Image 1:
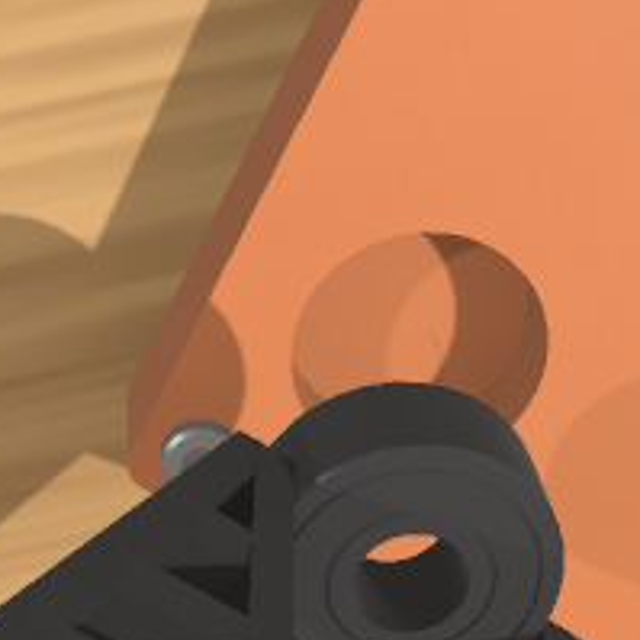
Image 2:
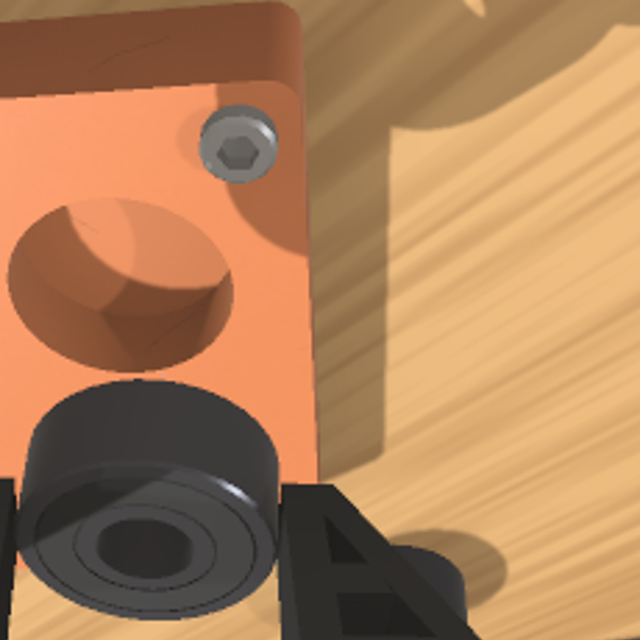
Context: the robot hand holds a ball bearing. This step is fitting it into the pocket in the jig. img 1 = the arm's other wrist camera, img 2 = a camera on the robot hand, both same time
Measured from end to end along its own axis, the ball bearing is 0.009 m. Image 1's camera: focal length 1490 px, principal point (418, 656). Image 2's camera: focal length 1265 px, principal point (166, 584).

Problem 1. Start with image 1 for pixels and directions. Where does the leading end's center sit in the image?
(393, 514)
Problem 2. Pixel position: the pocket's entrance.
(420, 357)
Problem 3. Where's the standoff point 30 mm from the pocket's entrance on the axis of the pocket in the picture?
(486, 553)
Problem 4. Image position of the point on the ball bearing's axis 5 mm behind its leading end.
(403, 553)
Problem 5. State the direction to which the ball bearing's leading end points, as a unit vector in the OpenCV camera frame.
[-0.15, -0.62, 0.77]
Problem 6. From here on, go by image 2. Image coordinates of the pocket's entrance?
(120, 291)
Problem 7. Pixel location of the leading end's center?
(153, 468)
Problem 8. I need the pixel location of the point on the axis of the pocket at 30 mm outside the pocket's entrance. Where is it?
(88, 529)
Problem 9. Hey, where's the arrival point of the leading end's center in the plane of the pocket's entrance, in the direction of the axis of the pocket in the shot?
(173, 270)
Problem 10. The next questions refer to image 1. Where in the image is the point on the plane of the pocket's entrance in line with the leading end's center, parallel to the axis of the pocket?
(351, 353)
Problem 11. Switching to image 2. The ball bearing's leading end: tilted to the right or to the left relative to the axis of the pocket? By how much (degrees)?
0°
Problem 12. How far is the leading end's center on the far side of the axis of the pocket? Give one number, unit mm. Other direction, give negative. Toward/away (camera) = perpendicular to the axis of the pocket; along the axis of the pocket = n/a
-3.5
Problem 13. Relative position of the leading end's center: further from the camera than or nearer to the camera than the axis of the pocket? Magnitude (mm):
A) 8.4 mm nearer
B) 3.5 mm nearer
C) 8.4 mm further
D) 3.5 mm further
B
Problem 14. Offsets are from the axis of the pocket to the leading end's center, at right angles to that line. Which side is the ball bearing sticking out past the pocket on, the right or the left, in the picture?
right
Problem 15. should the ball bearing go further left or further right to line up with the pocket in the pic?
further left
